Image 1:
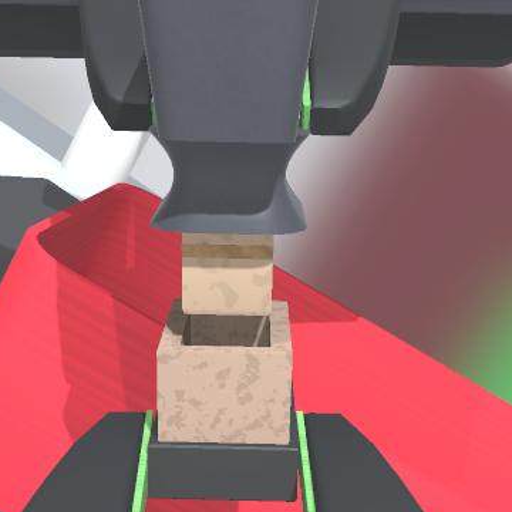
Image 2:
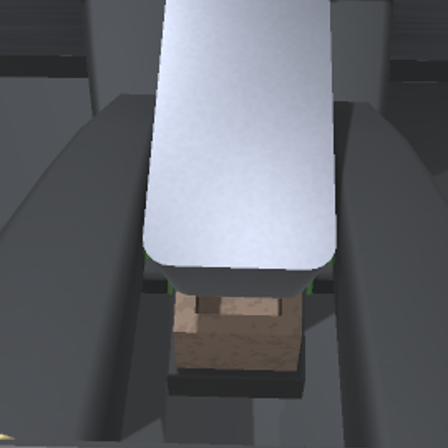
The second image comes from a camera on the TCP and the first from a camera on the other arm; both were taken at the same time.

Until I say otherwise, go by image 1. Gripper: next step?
It's lined up and straight, so push it straight in.
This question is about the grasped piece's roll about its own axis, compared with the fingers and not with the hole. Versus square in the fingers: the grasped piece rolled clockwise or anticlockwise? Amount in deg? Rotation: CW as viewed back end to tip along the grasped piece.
0.0°
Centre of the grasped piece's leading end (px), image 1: [228, 296]
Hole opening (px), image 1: [227, 324]
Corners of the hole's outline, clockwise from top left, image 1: [190, 304], [269, 306], [270, 347], [180, 345]
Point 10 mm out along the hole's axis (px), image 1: [228, 264]
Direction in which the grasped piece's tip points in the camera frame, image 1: [-0.02, 0.94, 0.34]
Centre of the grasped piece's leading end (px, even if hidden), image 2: [240, 238]
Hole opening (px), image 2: [240, 252]
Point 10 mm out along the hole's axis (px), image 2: [241, 222]
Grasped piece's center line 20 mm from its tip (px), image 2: [242, 173]
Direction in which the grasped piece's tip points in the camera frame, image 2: [-0.04, 0.61, 0.79]
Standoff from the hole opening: 5 mm
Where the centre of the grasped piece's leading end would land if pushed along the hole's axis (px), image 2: [239, 252]
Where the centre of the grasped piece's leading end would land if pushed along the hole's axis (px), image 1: [228, 324]
